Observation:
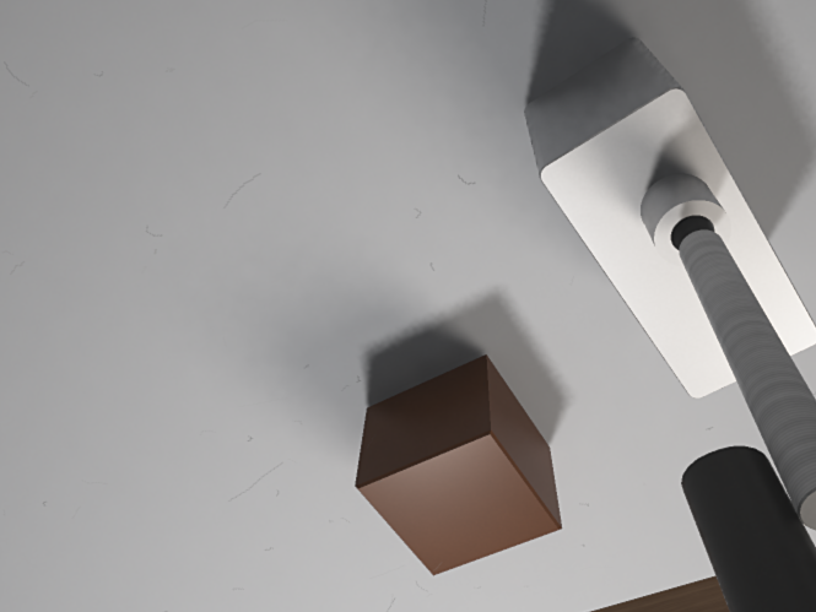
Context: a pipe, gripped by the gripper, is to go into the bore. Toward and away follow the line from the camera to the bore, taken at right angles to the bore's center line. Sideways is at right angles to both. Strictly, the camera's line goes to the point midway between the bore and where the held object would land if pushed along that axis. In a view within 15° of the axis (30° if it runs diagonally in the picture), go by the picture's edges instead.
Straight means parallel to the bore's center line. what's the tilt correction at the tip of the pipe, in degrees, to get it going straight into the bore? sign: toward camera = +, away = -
+2°
